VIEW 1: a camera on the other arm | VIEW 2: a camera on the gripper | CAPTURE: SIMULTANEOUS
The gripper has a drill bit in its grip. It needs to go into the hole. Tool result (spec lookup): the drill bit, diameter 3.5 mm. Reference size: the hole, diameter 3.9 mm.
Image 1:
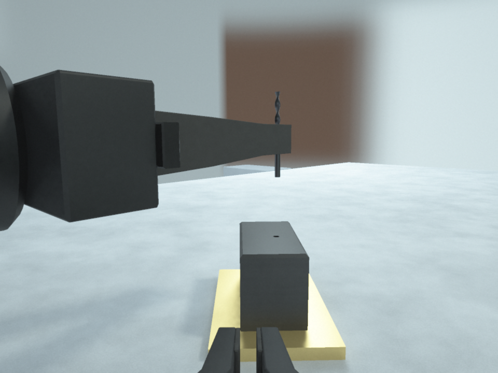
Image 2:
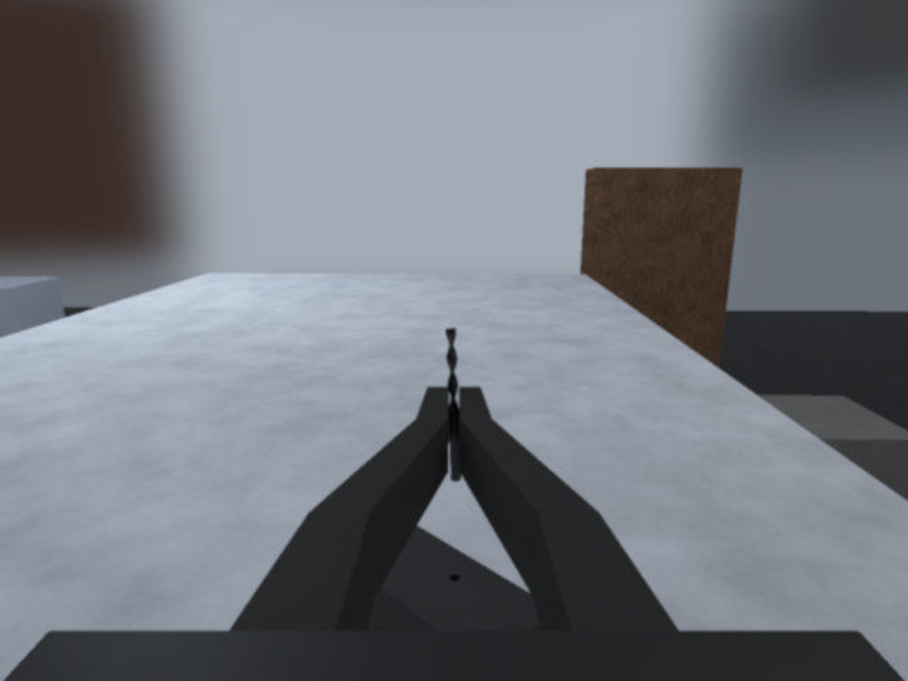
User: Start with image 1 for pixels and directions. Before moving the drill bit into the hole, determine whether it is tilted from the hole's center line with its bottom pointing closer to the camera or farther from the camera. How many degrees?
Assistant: Closer, 3 deg

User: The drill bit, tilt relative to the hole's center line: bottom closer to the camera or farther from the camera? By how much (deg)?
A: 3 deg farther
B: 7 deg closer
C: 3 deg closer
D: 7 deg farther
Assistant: C

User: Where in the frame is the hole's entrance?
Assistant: x=276, y=236

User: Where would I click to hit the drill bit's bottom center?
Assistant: x=277, y=177

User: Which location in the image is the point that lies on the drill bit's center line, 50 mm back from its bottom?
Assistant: x=277, y=93

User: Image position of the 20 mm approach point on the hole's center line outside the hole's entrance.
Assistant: x=276, y=204

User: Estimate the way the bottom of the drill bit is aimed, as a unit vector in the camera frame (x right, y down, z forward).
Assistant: [0.01, 1.00, 0.09]

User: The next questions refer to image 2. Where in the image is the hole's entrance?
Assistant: x=454, y=577

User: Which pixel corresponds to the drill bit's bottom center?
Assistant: x=455, y=480

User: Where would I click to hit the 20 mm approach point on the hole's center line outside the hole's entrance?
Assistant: x=454, y=526

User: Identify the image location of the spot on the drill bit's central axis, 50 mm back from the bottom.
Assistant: x=450, y=331

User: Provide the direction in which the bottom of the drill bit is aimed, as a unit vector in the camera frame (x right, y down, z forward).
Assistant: [0.03, 0.98, 0.22]

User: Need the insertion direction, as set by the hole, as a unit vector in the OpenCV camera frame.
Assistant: [0.00, 0.97, 0.25]

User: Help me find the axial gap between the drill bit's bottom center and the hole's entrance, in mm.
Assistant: 36.9 mm

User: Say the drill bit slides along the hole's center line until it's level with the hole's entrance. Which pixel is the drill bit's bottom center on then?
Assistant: x=455, y=577

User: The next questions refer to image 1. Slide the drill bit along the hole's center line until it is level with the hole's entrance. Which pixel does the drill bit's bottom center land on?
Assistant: x=277, y=236

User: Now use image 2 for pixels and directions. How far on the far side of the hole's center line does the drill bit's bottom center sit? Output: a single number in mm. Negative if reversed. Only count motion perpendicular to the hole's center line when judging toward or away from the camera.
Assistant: 0.3
